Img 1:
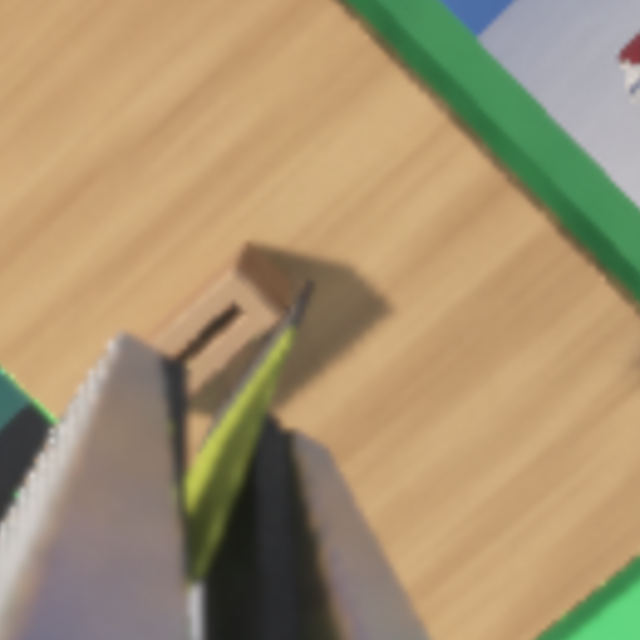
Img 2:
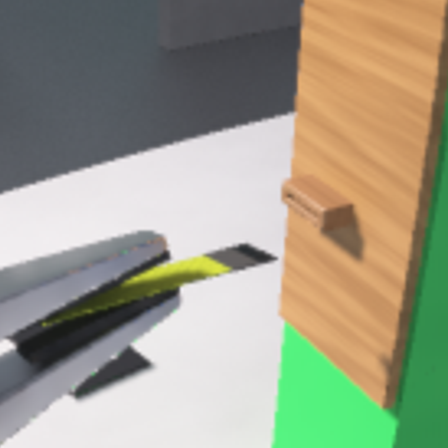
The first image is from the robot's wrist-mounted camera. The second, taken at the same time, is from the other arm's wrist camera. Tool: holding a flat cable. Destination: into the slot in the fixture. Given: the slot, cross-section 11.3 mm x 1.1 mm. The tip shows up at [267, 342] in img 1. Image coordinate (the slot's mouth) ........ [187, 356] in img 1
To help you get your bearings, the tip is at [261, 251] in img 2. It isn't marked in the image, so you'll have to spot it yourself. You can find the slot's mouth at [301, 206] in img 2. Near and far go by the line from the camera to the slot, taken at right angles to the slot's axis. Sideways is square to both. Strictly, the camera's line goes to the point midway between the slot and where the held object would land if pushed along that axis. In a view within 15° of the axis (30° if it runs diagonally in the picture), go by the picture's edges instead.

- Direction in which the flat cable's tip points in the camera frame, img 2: [0.87, -0.32, 0.37]
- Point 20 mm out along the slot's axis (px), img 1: [138, 453]
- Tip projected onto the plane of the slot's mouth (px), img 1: [298, 267]
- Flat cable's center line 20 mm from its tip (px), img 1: [223, 449]

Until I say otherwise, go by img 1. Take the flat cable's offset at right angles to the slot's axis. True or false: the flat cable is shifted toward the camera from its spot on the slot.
True

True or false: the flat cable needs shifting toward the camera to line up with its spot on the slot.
False
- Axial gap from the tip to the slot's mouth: 17.2 mm
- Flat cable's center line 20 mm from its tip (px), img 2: [170, 275]
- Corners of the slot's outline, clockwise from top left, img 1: [131, 396], [234, 304], [244, 314], [142, 407]

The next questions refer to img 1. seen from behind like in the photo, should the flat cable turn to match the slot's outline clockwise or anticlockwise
clockwise

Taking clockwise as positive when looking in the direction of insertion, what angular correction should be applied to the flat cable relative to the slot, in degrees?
11.9°
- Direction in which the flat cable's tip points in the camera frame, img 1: [0.14, -0.17, 0.98]

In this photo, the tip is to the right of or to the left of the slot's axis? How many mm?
4.8 mm right

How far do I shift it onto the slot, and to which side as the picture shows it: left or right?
4.8 mm to the left
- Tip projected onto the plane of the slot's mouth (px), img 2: [333, 232]
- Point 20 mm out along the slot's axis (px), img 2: [218, 226]

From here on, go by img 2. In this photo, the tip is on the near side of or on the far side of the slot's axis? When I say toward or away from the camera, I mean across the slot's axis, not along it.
Near side

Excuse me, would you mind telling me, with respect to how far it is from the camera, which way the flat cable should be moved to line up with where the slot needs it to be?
Farther from the camera
